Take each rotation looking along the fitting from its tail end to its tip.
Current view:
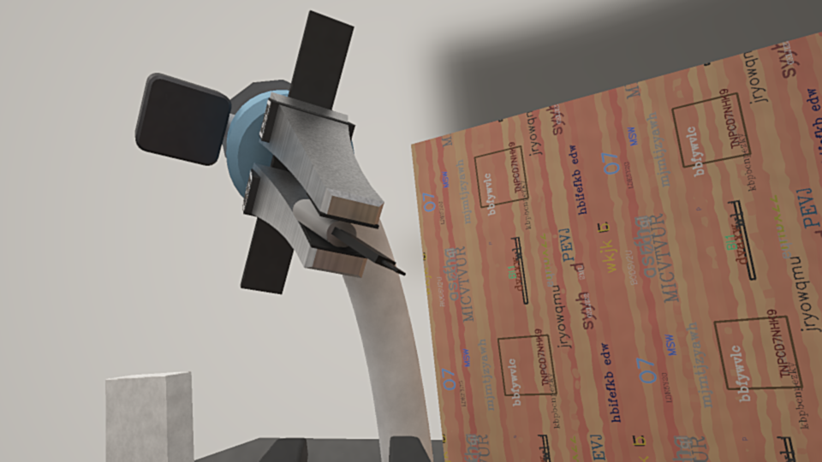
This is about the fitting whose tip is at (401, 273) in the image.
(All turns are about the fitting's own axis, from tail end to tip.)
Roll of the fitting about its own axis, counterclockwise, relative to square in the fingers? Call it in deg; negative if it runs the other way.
15
